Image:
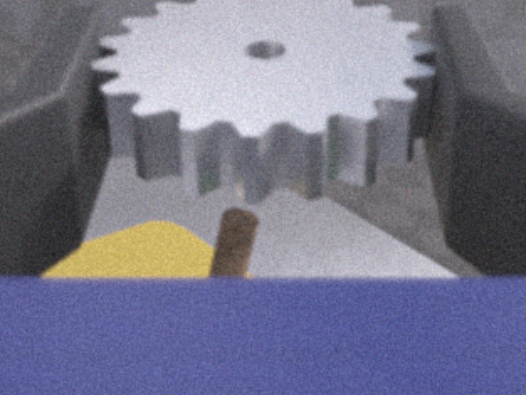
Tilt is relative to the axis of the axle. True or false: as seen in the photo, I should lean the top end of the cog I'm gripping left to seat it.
False

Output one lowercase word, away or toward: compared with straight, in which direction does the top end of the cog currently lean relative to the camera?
toward

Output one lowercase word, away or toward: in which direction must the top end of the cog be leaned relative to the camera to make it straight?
away

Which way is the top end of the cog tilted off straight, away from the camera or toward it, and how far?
Toward the camera, 7 degrees
